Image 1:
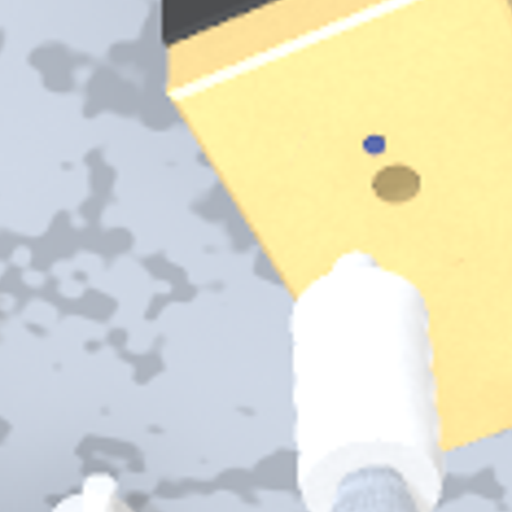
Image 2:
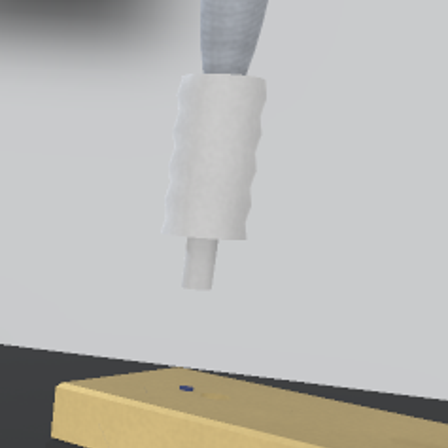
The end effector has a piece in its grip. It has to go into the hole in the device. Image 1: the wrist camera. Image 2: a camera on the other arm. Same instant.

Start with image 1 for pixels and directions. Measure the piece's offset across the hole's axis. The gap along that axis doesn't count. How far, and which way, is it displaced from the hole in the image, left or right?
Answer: 4.2 mm left
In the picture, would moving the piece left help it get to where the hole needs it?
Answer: No
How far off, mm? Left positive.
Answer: 4.2 mm
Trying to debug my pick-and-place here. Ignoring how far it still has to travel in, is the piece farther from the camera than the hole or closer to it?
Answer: Closer
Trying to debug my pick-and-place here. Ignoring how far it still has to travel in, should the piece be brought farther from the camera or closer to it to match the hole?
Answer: Farther
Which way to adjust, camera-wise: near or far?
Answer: Far.
